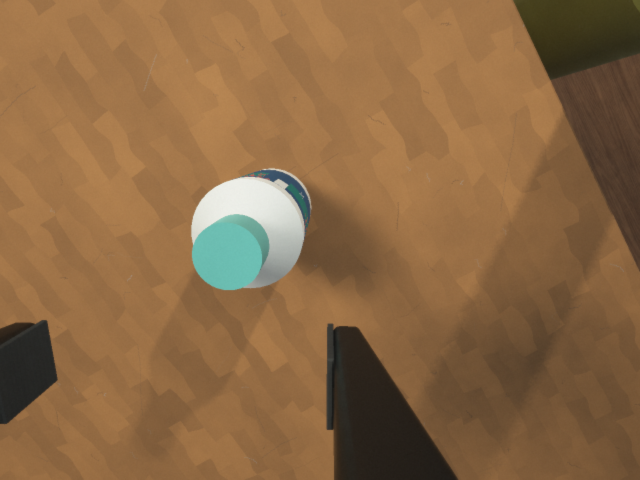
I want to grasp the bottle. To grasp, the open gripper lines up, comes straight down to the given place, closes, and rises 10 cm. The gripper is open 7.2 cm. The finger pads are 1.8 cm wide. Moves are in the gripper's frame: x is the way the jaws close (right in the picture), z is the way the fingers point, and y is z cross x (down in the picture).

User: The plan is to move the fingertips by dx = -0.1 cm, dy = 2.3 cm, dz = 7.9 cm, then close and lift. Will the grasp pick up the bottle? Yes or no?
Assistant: No
